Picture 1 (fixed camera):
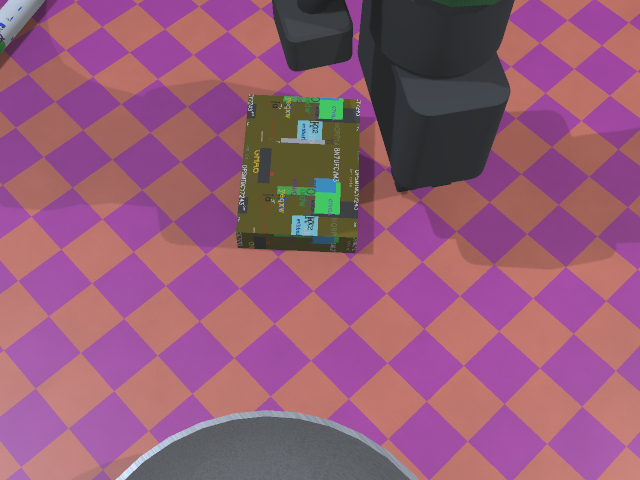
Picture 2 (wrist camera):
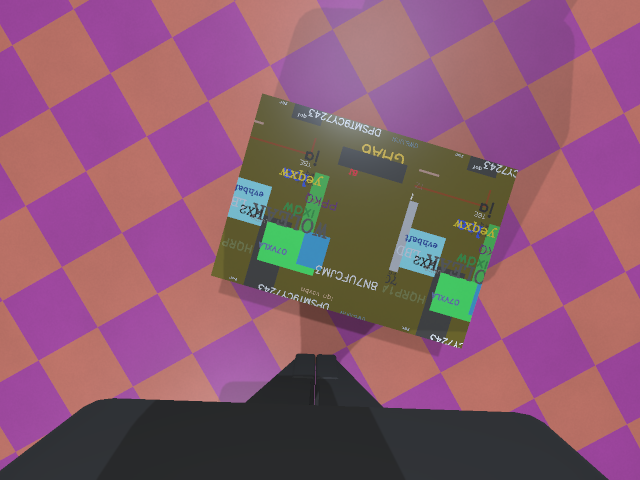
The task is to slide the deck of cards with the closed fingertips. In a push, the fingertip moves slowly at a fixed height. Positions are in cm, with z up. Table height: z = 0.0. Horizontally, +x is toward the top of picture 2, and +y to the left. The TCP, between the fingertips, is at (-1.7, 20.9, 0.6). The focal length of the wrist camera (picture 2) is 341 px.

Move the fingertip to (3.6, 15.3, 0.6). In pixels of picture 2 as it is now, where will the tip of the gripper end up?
(450, 243)

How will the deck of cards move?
It slides, and turns counterclockwise by about 40° (seen from above).
